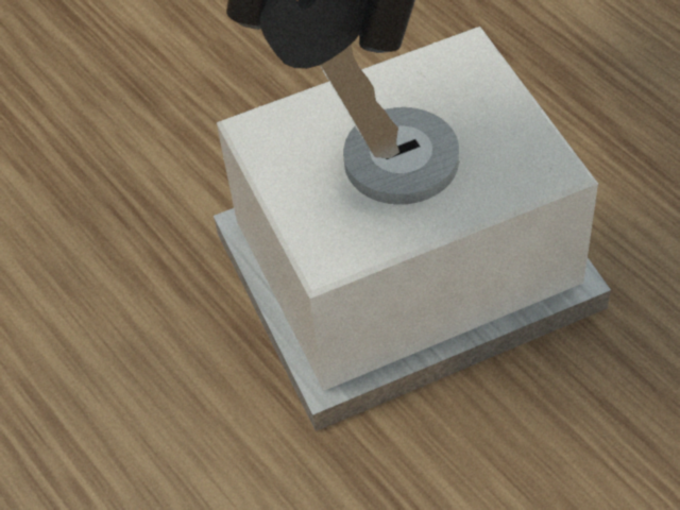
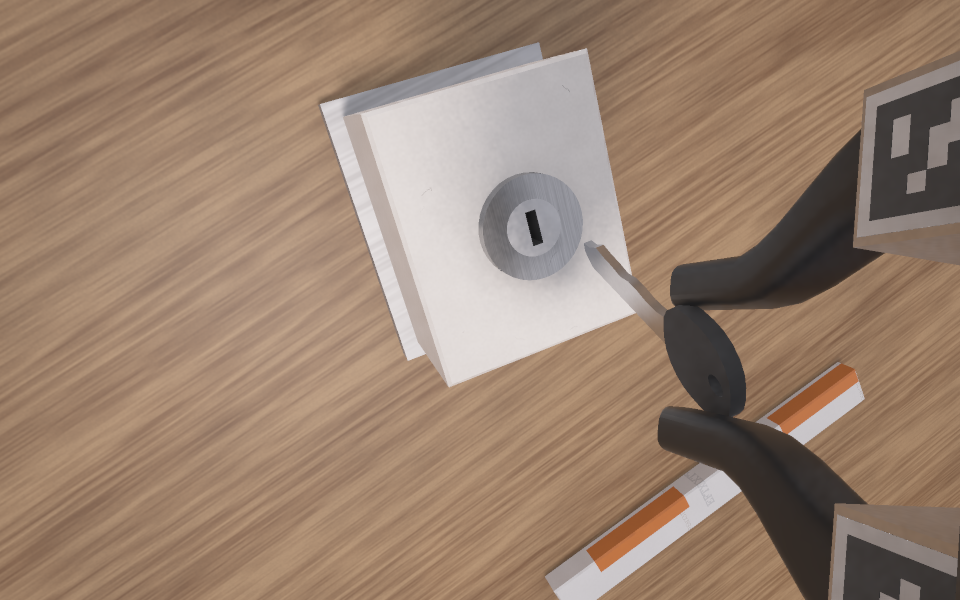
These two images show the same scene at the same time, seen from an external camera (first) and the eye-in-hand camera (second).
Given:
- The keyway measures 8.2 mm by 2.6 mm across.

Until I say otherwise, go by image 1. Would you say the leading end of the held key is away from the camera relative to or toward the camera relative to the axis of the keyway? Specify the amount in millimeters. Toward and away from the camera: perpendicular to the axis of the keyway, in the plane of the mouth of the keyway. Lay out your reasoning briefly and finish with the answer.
Image 1: tip at (392, 152), keyway at (401, 149)
Image 2: tip at (588, 245), keyway at (534, 227)
Let g be the gap along the axis, d the offset away from image 1's camera, and s the offset to the right in image 1
s ≈ -1.8 mm
In image 1 it looks -0.6 mm out along the axis: 0.66 g + 0.75 d = -0.6
In image 2 it looks 12.6 mm out along the axis: 0.4 g - 0.89 d - 0.22 s = 12.6
Solving: g = 9.7 mm, d = -9.3 mm
=> toward, 9.3 mm
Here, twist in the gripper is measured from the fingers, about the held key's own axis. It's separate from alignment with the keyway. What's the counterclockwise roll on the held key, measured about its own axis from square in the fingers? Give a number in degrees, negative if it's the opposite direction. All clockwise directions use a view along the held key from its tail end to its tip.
34
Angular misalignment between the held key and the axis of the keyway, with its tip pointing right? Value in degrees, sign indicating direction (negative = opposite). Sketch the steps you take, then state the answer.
Tip at (392, 152)
30 mm back along its center line: (341, 61)
If it were straight, that would be at (387, 46)
The difference has a component of 47.0 px left
At about 5.38 px/mm, that's 47.0 / 5.38 = 8.7 mm
Its tail end leans asin(8.7 / 30) = 17° that way, so its tip points right
=> 17
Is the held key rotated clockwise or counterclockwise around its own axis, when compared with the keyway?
counterclockwise
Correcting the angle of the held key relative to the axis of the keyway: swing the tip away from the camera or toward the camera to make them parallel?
toward
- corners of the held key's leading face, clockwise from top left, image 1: (386, 153), (394, 146), (399, 152), (390, 158)
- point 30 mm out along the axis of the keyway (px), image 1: (396, 47)
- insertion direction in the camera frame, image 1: [0.06, 0.60, 0.80]
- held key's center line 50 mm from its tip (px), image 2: (727, 386)
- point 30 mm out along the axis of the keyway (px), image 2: (594, 250)
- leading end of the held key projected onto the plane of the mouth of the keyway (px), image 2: (569, 238)
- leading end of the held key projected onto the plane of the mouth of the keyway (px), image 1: (394, 183)
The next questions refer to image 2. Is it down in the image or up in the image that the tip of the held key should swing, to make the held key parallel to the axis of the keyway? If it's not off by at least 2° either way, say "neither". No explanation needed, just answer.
down
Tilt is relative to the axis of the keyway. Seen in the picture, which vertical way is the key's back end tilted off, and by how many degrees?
Down, 15°
